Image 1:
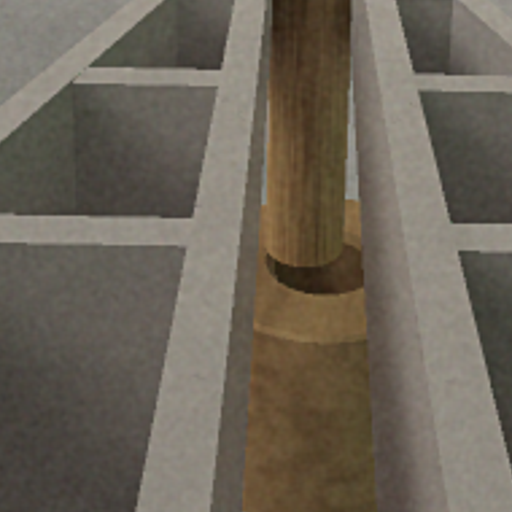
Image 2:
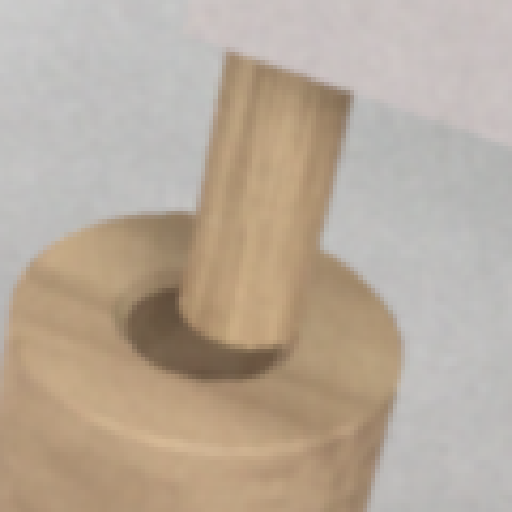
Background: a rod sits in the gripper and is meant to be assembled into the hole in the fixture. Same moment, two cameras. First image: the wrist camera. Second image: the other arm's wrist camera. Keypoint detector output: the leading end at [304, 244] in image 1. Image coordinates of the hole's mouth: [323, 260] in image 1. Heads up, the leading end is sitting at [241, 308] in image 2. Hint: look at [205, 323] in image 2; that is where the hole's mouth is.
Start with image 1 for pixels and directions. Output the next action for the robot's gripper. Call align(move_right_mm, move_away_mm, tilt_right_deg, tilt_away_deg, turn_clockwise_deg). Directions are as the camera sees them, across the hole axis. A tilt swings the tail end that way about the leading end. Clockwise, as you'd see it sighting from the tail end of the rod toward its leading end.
align(1.8, 1.8, 0, 0, 0)
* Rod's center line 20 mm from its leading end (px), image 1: [310, 40]
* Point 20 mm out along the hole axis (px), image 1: [330, 61]
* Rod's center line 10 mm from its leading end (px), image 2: [271, 162]
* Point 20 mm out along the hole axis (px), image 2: [263, 25]
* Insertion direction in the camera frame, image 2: [-0.01, 0.74, 0.67]
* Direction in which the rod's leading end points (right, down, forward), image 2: [-0.01, 0.74, 0.67]
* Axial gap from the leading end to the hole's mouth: 3 mm
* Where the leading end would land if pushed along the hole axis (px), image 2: [233, 347]
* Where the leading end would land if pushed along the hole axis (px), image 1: [303, 271]
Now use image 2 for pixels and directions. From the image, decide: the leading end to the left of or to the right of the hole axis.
Right
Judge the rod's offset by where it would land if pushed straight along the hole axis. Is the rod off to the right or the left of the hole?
It's off to the right.
